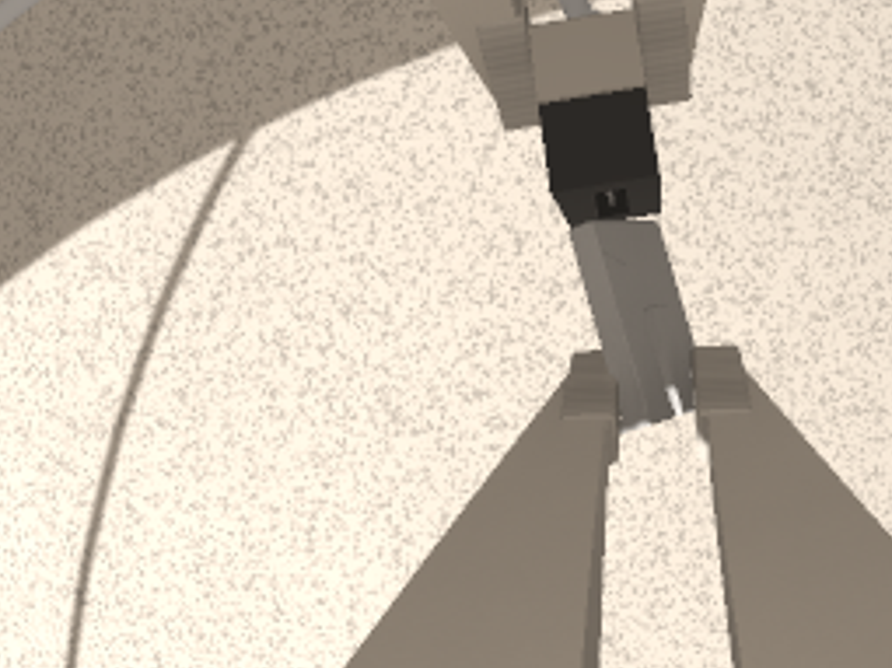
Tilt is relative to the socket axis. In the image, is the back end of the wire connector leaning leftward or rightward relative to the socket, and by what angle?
Rightward, 6.5°
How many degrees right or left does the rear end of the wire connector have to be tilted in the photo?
6.5° left.
